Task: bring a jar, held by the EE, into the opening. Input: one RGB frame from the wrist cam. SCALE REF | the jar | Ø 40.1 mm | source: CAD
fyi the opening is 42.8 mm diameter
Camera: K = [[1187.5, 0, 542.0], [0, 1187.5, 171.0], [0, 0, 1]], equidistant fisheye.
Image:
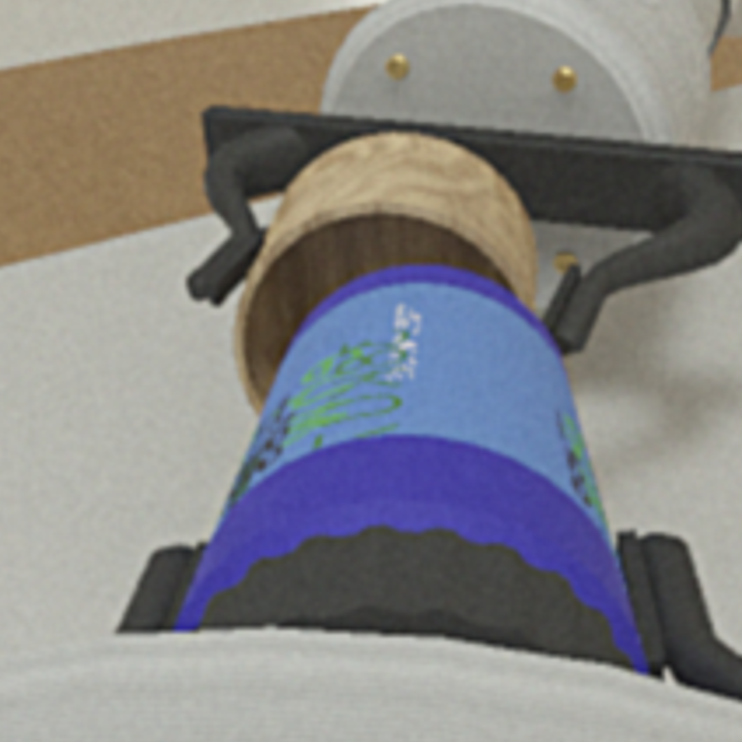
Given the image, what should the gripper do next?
Tilt the jar's back end 4° away from the camera, pivoting on its leading end. Move the jar 6.6 mm left and 1.6 mm toward the camera. Then push it straight in.
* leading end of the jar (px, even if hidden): [424, 401]
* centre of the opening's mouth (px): [385, 350]
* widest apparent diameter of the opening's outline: 287 px
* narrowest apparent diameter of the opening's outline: 262 px
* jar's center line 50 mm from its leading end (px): [413, 576]
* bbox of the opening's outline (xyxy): [243, 212, 528, 476]
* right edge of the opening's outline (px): [527, 370]
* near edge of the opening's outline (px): [403, 213]
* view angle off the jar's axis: 21°
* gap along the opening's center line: 12.2 mm
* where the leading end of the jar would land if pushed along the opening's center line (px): [427, 366]
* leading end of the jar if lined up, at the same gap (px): [378, 384]
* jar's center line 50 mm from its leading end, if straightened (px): [405, 607]
